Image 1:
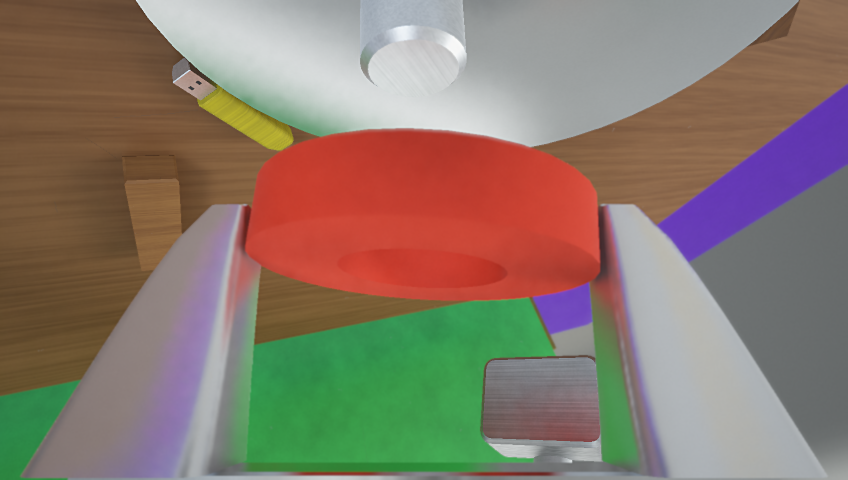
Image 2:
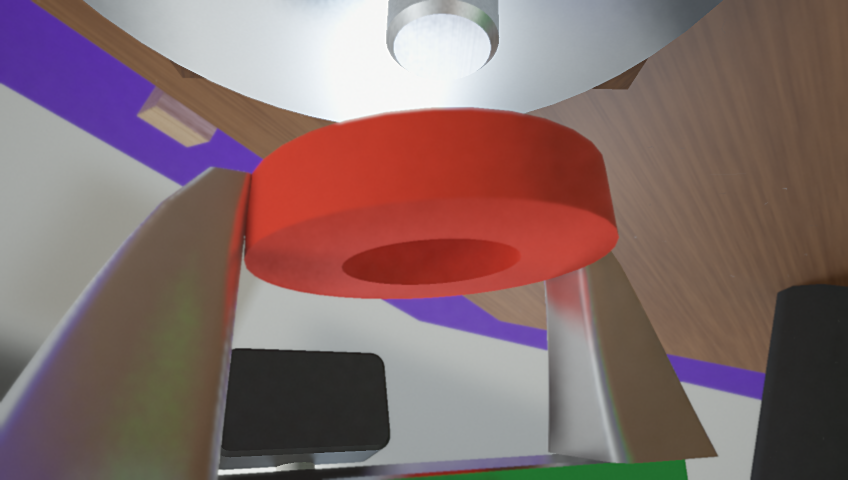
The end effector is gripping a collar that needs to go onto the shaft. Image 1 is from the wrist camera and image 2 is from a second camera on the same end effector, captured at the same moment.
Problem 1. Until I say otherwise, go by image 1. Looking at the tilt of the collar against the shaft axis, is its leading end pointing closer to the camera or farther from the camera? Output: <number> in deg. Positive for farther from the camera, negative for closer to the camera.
-1.1
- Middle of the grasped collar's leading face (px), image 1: (425, 209)
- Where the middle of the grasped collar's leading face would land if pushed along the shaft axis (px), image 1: (420, 65)
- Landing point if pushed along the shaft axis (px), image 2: (431, 53)
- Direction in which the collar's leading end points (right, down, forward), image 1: [0.06, -0.96, 0.28]
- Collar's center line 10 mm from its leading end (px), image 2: (430, 248)
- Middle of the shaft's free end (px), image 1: (413, 70)
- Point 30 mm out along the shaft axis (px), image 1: (417, 187)
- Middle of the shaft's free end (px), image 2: (442, 50)
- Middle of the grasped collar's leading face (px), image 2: (427, 200)
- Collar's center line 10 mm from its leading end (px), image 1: (422, 255)
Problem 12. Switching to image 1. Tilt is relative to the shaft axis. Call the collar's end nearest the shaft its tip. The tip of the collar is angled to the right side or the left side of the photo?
It is angled to the right side.
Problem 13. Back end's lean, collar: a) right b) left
b
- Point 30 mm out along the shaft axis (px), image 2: (439, 172)
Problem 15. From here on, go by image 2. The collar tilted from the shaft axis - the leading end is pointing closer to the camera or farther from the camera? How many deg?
1.2 degrees closer
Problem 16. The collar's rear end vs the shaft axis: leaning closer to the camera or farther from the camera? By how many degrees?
1.2 degrees farther
